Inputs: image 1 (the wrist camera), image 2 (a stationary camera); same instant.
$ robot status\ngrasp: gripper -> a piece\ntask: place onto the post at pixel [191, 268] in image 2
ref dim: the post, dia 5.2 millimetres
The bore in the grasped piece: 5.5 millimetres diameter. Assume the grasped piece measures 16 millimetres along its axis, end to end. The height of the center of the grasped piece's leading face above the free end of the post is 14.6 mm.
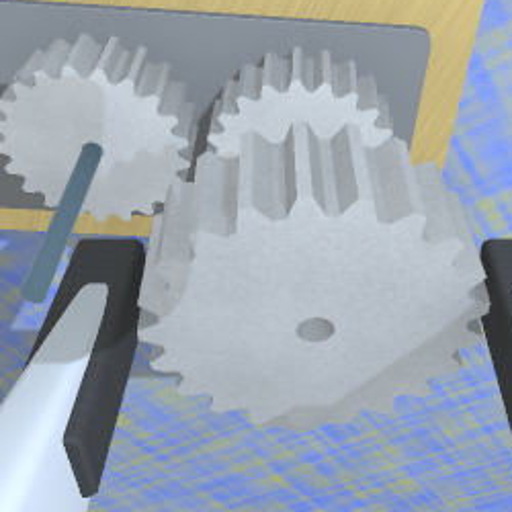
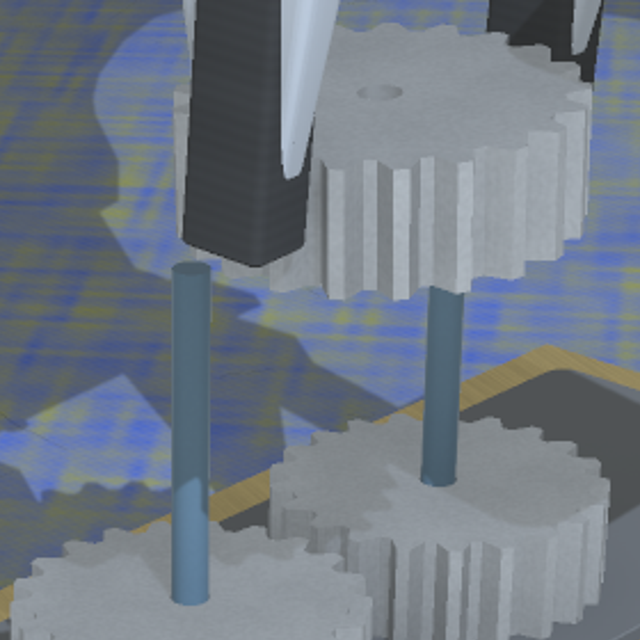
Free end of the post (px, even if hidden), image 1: [298, 307]
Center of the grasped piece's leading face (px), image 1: [309, 249]
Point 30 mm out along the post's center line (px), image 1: [294, 443]
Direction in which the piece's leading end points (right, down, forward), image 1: [-0.06, -0.62, 0.78]
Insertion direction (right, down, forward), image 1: [0.00, -0.63, 0.78]
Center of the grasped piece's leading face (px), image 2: [379, 217]
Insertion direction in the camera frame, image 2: [0.04, 0.88, 0.47]
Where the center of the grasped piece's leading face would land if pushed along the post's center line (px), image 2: [376, 328]
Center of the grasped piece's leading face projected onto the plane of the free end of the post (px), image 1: [309, 190]

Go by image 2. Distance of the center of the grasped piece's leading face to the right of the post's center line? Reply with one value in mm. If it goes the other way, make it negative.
23.6

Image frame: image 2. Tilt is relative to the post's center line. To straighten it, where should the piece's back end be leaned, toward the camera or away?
It should be leaned away from the camera.

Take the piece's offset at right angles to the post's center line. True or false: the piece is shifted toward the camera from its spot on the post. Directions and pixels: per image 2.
True

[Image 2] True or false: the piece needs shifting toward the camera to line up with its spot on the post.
False

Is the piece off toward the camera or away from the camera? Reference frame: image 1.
toward the camera

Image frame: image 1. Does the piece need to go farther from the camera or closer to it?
Farther from the camera, by 31.6 mm.
